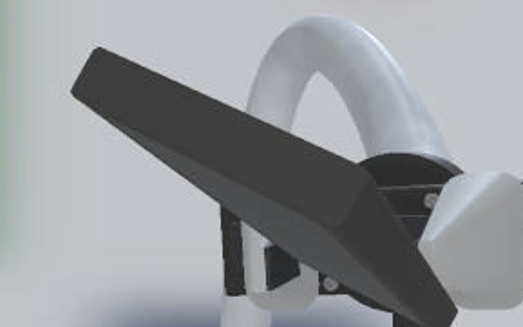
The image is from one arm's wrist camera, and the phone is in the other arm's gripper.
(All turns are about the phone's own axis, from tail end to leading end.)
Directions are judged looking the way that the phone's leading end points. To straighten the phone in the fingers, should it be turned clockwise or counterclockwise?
Clockwise

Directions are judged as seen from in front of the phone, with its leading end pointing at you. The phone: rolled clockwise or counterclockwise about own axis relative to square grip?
Clockwise

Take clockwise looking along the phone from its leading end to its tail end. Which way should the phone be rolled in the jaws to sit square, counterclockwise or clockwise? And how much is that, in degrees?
Counterclockwise, 28.3°
